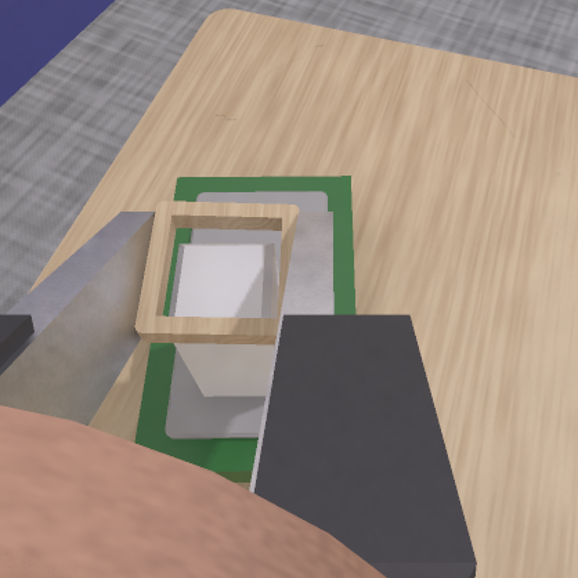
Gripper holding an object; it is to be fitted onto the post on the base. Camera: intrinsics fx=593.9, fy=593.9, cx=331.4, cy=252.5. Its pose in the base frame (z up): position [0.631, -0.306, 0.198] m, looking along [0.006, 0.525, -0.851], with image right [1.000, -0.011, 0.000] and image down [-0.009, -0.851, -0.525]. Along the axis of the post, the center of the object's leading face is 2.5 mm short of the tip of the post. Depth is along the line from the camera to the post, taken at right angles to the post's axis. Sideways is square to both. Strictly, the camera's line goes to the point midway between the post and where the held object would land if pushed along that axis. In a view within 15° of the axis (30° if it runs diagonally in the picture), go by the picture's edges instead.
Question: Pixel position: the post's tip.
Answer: (221, 281)
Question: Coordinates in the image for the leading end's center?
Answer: (225, 276)
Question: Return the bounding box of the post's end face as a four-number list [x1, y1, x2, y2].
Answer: [174, 245, 265, 319]
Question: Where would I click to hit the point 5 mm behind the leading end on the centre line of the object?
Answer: (222, 266)
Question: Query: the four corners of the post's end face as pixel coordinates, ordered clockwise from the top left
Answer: (184, 246), (265, 245), (260, 318), (174, 319)
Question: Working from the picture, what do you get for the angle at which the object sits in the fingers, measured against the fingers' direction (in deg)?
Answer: 51°
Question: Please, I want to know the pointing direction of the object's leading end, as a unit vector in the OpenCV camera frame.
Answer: [-0.05, 0.50, 0.86]
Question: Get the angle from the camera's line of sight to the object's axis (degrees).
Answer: 29°
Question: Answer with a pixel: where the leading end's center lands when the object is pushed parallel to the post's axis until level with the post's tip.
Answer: (226, 281)
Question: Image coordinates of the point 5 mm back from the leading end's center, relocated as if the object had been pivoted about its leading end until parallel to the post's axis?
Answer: (221, 265)
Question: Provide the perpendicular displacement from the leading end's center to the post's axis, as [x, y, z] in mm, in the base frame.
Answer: [-1.3, 0.1, 0.0]
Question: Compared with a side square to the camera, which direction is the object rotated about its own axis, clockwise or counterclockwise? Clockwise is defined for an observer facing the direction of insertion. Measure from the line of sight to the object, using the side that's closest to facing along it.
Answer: clockwise
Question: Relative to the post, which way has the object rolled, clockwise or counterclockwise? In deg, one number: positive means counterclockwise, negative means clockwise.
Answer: -1
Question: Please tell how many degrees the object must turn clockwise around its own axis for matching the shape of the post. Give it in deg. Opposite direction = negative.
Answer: -1
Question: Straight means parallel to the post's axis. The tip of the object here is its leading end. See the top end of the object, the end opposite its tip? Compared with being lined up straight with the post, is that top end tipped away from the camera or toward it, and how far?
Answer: Toward the camera, 2 degrees.
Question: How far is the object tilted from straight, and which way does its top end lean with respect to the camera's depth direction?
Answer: 2 degrees, top end toward the camera
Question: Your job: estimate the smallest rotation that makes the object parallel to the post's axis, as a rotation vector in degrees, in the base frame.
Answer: [-2, -3, 0]
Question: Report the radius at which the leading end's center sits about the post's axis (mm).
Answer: 1.3 mm
